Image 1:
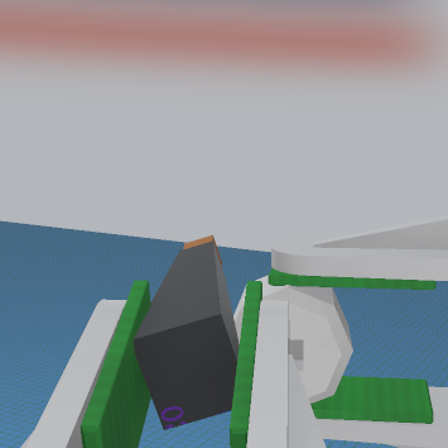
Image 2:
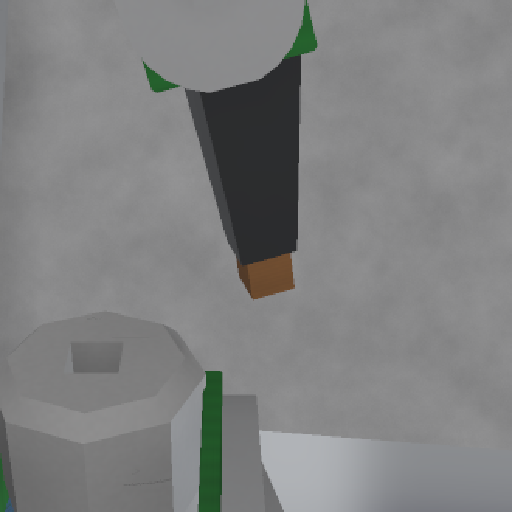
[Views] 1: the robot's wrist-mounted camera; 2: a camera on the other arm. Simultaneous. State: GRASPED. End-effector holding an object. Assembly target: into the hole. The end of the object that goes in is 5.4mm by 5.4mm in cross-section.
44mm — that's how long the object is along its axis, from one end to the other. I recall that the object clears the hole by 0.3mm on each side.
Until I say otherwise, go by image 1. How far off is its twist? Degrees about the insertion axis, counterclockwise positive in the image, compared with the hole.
+16.4
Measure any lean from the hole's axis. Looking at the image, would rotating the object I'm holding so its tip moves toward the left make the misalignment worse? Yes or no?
Yes
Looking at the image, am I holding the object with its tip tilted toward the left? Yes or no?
Yes
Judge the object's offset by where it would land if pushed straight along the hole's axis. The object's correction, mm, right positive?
19.0 mm
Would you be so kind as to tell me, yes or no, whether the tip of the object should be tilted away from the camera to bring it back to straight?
Yes
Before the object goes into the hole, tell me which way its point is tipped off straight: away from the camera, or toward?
Toward
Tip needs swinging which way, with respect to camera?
Away from the camera.
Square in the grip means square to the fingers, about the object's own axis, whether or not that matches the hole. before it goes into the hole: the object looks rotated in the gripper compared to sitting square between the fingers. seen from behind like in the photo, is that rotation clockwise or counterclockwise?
counterclockwise
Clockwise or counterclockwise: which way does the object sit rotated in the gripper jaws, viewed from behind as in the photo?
Counterclockwise
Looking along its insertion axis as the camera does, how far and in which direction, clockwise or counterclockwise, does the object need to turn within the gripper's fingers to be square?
It needs to turn 16.1° clockwise in the fingers.
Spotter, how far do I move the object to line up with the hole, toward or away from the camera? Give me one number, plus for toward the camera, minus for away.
-15.9 mm
